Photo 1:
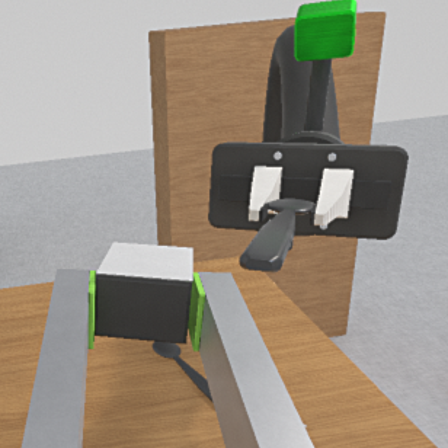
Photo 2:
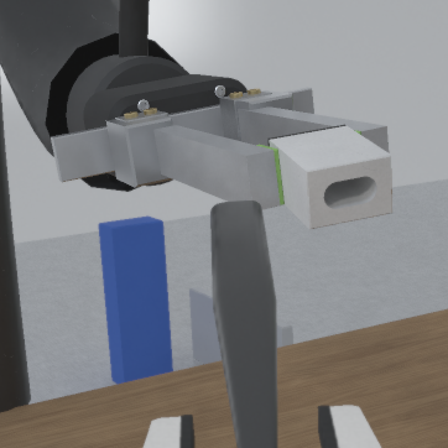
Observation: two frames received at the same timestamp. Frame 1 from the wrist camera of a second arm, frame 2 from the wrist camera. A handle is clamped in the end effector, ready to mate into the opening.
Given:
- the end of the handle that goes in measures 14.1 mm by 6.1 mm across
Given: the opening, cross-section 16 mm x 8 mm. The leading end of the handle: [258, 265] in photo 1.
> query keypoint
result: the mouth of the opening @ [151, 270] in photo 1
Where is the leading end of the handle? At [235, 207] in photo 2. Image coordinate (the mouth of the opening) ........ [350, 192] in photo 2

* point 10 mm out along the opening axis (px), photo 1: [153, 262]
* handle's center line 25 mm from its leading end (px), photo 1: [267, 249]
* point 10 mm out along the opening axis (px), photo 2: [363, 203]
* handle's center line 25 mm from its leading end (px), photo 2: [239, 242]
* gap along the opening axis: 0.004 m
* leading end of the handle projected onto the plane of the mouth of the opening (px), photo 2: [232, 202]
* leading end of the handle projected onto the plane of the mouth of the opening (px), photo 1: [260, 268]
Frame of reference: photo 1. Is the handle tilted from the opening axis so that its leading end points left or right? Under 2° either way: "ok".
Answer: left
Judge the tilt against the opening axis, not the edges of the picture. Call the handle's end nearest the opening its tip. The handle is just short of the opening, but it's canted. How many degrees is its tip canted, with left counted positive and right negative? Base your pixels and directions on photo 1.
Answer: +13°
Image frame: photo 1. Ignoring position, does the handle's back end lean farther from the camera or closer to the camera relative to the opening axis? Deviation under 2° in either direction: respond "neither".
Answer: farther
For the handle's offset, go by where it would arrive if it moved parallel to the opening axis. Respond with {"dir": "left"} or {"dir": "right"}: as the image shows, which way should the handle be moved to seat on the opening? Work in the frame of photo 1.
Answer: {"dir": "left"}
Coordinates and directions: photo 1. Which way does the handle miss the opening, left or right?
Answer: right
